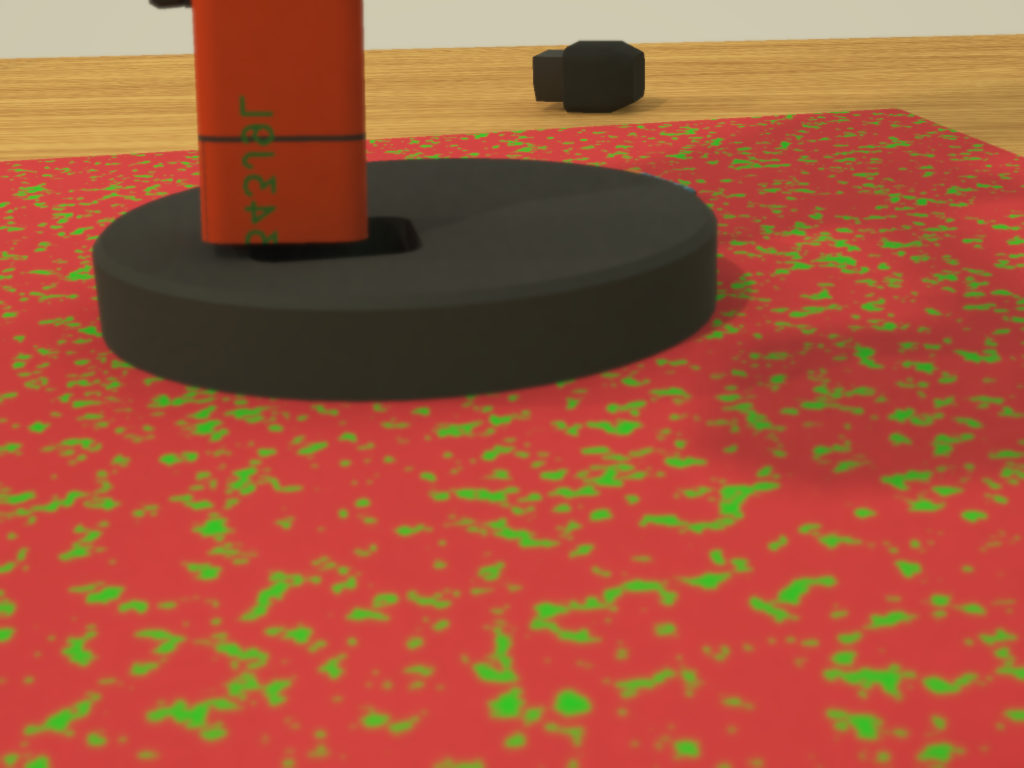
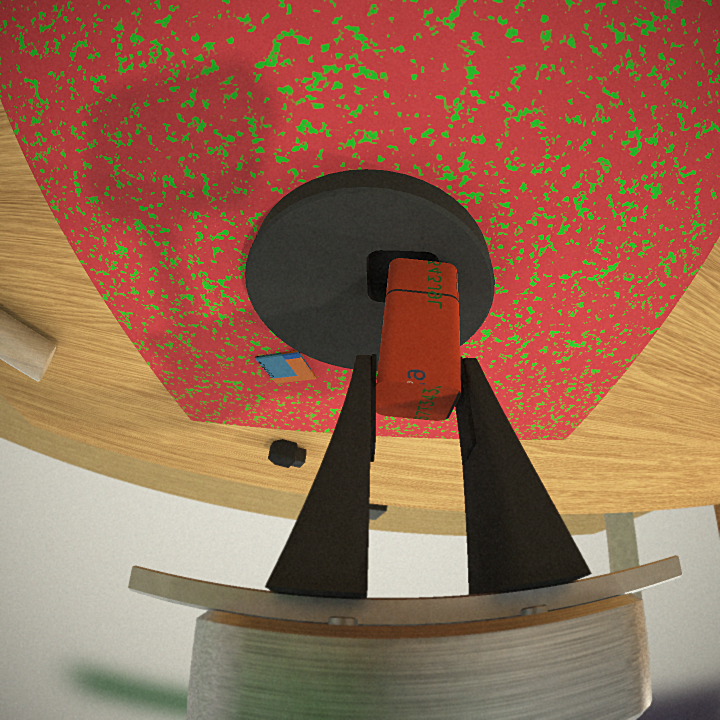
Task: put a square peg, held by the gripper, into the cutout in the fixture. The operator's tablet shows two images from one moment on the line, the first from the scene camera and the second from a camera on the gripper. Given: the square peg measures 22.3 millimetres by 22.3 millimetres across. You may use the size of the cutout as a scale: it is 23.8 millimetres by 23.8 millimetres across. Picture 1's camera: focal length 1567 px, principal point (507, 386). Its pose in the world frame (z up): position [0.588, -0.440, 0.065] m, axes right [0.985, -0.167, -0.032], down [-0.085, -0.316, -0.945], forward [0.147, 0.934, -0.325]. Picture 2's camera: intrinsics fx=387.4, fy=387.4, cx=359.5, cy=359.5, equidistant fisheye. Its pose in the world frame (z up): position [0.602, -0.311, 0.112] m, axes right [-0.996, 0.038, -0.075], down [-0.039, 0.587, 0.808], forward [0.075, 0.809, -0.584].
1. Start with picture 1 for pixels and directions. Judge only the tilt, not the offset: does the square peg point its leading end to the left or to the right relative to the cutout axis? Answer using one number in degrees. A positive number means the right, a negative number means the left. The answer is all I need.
-3

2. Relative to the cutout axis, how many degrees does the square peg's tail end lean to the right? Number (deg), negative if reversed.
3

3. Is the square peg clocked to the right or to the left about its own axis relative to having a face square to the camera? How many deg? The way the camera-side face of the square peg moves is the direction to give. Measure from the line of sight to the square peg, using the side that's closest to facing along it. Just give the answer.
left, 1 degree

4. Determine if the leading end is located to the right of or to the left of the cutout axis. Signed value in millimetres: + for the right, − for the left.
-6

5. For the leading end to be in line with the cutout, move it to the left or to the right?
right

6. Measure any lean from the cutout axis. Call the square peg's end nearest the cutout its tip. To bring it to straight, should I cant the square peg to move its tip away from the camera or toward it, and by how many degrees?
Tip away from the camera, 4°

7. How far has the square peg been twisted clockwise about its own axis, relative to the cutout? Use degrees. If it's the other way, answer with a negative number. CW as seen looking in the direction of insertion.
2
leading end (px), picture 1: (286, 230)
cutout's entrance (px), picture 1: (332, 238)
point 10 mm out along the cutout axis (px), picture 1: (327, 168)
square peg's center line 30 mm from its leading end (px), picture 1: (279, 10)
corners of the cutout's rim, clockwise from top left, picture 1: (246, 225), (407, 214), (427, 252), (249, 265)
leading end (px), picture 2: (420, 283)
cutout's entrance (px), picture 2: (401, 278)
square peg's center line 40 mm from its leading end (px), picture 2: (416, 389)
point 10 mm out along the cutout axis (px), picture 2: (401, 299)
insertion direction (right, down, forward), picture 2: [0.08, -0.81, 0.58]
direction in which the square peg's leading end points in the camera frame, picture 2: [0.12, -0.85, 0.52]
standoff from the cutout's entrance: 1 mm
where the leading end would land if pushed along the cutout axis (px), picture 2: (420, 281)
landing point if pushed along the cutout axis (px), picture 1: (286, 240)

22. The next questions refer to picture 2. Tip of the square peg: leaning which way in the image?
Right

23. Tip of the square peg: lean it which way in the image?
Left

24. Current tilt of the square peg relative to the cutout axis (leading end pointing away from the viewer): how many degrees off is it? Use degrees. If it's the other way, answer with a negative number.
-4

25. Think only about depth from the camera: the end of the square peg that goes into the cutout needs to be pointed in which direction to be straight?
Away from the camera
